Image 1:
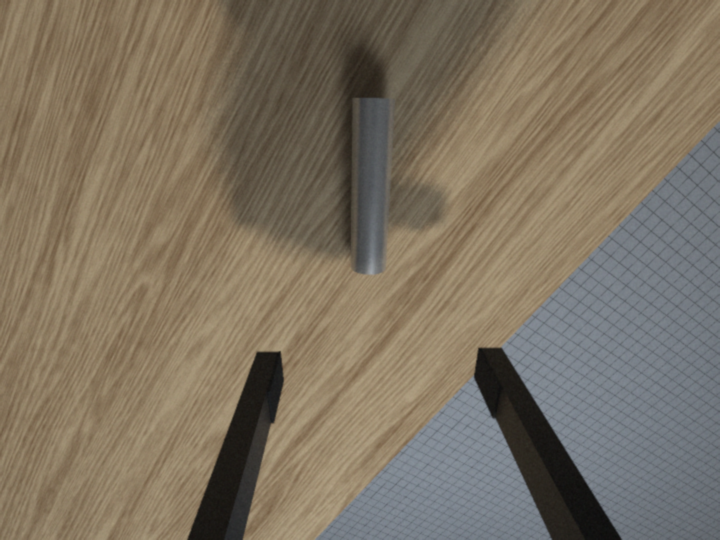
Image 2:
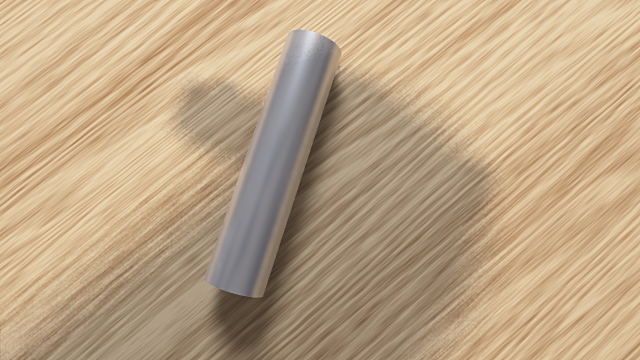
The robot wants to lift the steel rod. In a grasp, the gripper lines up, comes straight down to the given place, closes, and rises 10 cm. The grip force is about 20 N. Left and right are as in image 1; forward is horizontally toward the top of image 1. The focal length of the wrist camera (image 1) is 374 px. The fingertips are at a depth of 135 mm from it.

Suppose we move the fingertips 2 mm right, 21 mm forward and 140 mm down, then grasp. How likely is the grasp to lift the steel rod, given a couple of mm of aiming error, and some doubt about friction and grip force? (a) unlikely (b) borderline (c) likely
c

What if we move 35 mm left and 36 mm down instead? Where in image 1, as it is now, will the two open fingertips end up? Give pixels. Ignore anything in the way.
[215, 316] and [373, 313]

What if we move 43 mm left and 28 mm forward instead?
[144, 299] and [358, 296]
